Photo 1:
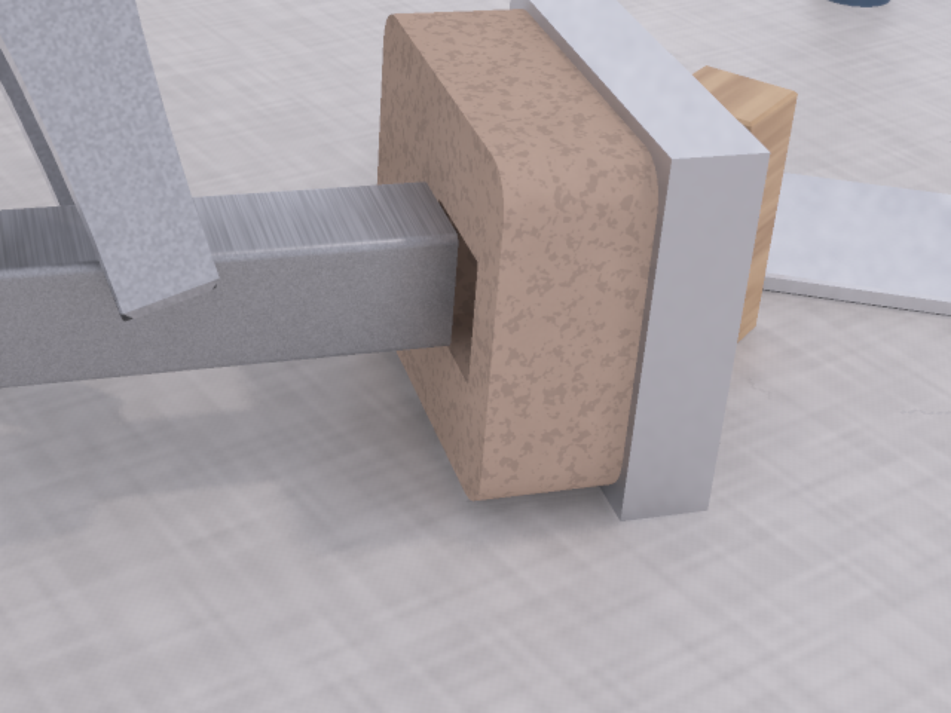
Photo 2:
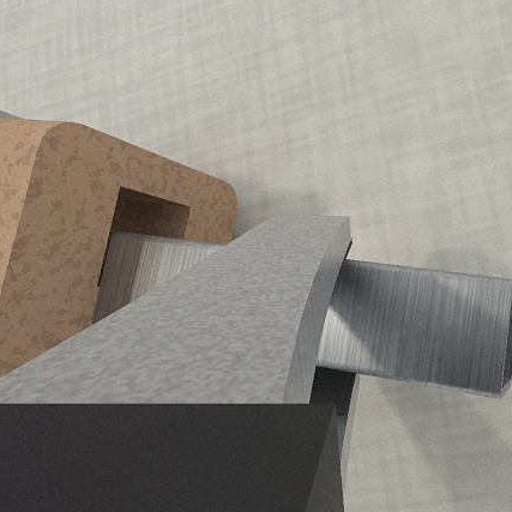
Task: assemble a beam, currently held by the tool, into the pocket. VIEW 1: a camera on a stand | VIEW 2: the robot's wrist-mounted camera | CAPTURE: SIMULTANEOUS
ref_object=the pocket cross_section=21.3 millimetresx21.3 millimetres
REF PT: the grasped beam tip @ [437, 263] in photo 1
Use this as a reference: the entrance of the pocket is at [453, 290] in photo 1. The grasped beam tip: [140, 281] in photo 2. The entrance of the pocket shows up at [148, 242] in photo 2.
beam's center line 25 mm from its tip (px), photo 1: [281, 275]
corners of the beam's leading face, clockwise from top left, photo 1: [424, 178], [458, 236], [450, 349], [417, 286]
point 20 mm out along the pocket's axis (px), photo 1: [326, 301]
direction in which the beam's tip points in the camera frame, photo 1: [0.96, -0.09, 0.28]
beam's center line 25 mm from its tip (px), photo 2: [235, 295]
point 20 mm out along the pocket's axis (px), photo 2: [223, 251]
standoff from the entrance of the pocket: 0.1 mm
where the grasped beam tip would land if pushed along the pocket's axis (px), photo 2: [139, 281]
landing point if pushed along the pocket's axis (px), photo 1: [437, 262]

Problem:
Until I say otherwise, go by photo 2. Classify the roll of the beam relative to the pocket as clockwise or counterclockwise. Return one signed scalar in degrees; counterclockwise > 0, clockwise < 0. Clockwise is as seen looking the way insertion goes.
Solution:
-1

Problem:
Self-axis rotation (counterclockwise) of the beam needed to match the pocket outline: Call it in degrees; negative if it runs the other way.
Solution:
1

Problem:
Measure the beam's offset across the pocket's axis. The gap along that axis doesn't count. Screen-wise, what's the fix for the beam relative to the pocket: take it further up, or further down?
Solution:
Take it further up on the screen.

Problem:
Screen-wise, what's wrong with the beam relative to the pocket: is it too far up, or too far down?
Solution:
It's too far down on the screen.

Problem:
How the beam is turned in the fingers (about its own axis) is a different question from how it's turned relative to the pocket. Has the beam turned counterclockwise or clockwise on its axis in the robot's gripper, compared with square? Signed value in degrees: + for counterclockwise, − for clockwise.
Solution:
-30
